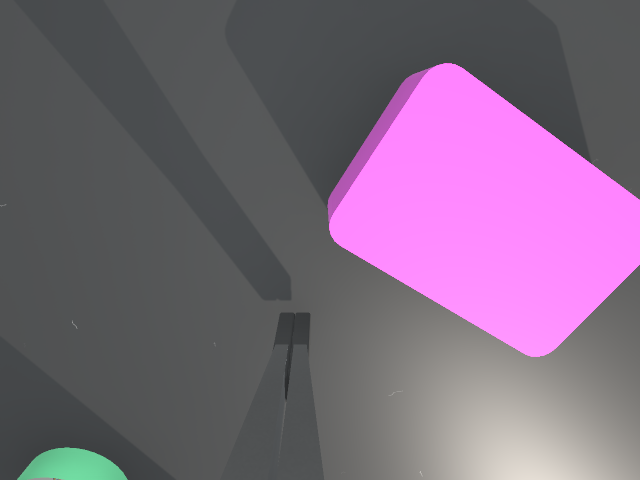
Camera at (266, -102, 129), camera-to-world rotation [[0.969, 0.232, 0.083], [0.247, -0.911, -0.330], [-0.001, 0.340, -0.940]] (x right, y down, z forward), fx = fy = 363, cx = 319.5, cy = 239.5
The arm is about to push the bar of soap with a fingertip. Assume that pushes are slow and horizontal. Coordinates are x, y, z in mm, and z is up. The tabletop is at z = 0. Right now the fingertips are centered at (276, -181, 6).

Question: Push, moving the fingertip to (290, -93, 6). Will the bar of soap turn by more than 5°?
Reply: Yes
